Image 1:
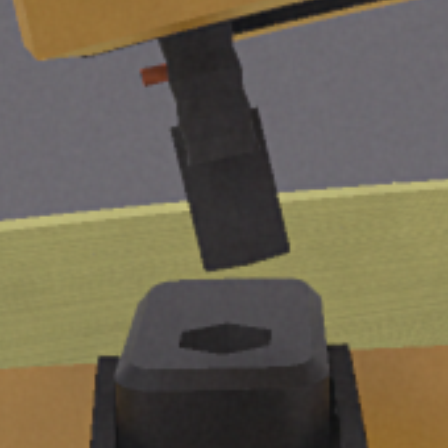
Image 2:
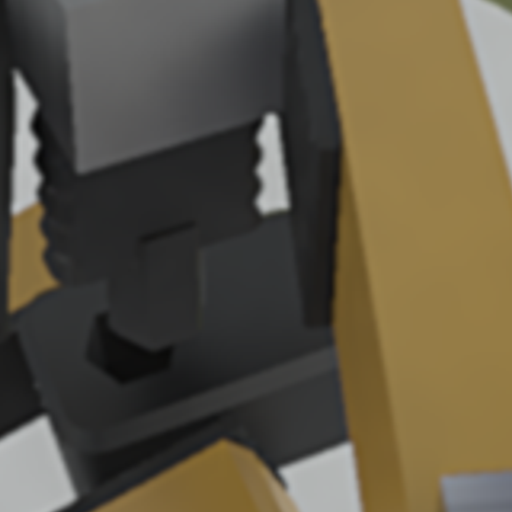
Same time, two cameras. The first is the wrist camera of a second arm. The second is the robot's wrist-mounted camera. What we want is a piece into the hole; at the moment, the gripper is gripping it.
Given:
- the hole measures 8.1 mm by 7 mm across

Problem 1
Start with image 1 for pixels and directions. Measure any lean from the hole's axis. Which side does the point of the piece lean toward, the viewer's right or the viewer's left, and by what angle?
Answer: The viewer's right, 11°
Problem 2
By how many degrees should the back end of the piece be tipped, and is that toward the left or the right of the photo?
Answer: 11°, toward the right.
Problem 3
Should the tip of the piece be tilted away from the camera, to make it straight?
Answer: Yes
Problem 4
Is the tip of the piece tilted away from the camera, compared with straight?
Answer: No
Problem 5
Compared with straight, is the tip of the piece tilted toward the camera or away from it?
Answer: The tip is tilted 9° toward the camera.
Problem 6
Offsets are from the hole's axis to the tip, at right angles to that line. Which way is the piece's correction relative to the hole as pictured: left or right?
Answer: Left
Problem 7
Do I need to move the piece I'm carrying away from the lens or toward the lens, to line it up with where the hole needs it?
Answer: I need to move it toward the lens.
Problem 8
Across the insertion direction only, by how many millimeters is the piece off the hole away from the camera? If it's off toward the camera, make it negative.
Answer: +2.1 mm
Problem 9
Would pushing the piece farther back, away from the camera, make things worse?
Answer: Yes
